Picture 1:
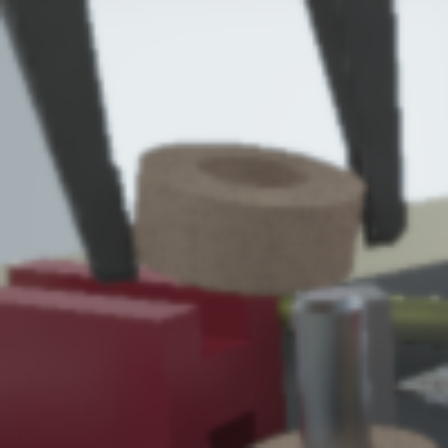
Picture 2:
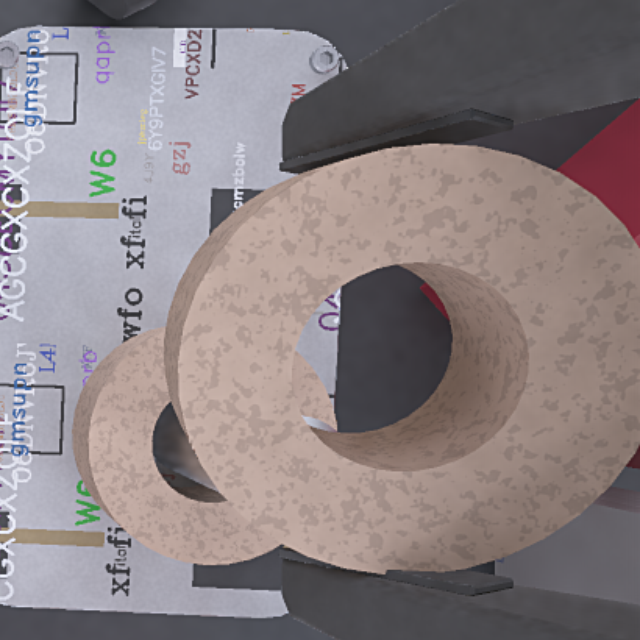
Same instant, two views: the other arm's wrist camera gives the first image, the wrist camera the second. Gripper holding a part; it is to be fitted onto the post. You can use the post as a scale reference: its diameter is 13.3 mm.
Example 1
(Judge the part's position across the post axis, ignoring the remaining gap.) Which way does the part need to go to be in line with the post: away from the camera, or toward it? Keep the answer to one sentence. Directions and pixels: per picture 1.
It needs to go away from the camera.

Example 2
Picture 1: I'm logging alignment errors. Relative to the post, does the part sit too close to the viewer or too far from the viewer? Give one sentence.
It sits too close to the viewer.

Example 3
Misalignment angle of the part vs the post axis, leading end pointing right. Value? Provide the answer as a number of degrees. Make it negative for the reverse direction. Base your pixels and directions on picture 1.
-10

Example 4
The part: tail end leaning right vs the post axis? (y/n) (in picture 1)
yes

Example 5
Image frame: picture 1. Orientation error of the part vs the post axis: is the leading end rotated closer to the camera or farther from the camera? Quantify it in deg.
farther, 9°

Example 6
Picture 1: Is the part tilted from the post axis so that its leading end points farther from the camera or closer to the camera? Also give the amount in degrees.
farther, 9°
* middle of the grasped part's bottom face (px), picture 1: (244, 254)
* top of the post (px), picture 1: (328, 294)
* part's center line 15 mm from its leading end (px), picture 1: (253, 175)
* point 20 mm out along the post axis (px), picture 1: (323, 189)
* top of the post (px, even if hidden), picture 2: (305, 472)
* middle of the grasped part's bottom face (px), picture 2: (352, 347)
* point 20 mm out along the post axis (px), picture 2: (399, 500)
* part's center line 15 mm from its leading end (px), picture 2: (403, 368)
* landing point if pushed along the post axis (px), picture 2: (314, 348)
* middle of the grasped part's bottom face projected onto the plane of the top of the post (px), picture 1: (247, 302)

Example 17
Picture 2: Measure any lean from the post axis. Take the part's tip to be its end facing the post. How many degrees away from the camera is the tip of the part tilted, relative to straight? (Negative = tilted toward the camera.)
9°

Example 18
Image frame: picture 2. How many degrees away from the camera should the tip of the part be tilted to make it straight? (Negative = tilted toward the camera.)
-9°
